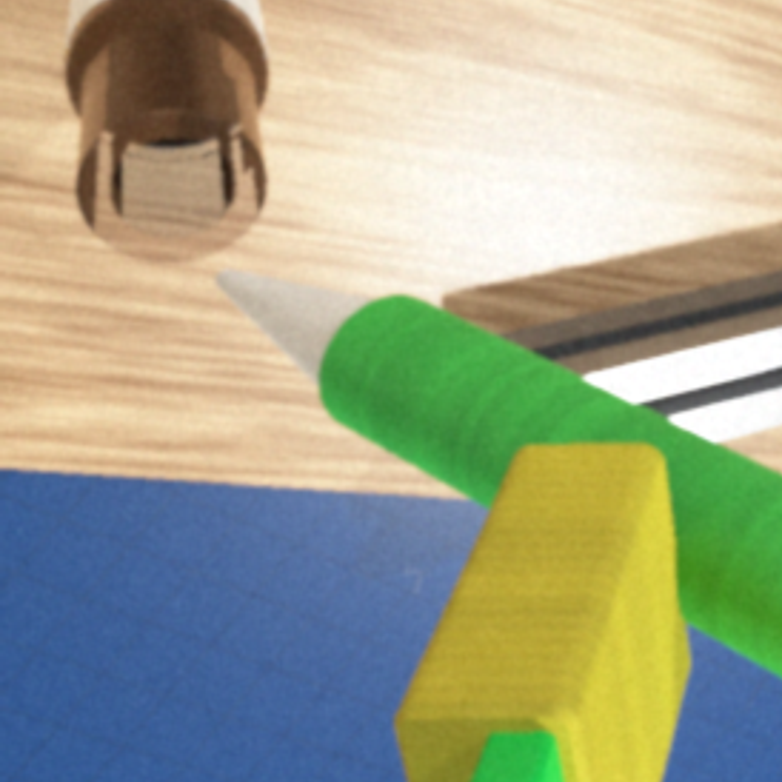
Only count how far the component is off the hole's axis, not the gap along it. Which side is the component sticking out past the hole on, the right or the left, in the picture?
right
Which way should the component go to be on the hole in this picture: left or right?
left
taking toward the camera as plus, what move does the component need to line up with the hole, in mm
+6.4 mm
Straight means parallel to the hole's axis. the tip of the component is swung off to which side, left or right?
left
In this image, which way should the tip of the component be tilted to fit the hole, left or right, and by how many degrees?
Right, 28 degrees
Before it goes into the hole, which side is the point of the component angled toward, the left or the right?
It's angled toward the left.
